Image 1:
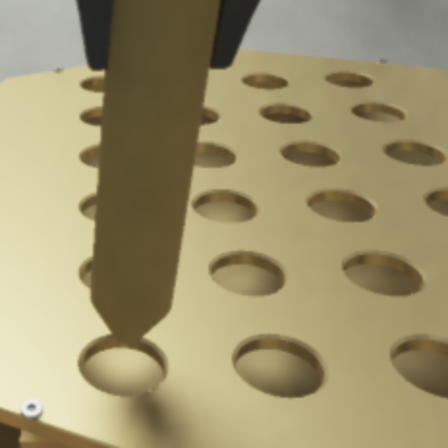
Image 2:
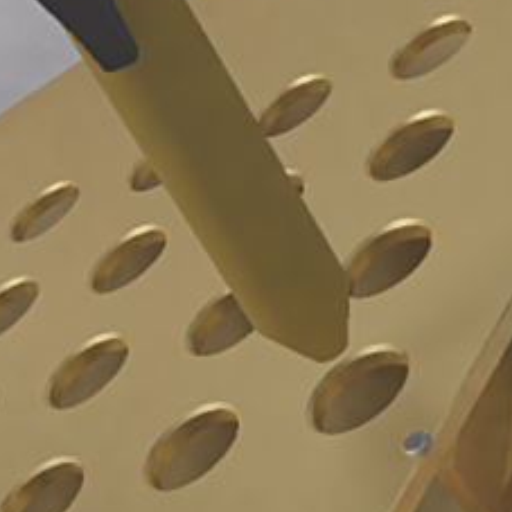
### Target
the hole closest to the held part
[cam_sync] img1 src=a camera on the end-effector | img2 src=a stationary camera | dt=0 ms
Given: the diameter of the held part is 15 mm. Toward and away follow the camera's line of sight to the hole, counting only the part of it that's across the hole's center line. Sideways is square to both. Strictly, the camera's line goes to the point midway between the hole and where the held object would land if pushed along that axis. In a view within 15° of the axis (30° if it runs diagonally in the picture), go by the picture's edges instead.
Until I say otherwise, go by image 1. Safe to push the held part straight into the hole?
Not yet. Tilt the held part's rear end 3° left and 5° away from the camera, pivoting on its tip. Move the held part 0.6 mm left. Then slide it straight in.

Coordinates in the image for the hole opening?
(122, 363)

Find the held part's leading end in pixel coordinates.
(127, 332)

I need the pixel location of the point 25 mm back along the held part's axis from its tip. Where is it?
(138, 227)

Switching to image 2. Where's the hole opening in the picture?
(357, 388)

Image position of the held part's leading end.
(330, 349)

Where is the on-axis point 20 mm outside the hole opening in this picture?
(282, 292)

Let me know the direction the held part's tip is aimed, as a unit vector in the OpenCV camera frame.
[0.40, 0.72, 0.56]

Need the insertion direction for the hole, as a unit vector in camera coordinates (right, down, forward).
[0.48, 0.66, 0.57]

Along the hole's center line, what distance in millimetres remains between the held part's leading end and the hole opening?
7.7 mm

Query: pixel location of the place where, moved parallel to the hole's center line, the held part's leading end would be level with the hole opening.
(358, 385)

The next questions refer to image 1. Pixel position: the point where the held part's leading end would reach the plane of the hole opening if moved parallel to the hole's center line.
(126, 363)

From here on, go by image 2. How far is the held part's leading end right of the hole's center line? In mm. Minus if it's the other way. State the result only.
+0.4

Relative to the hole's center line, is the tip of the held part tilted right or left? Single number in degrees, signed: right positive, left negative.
-6

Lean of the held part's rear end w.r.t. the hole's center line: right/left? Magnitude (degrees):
6° right
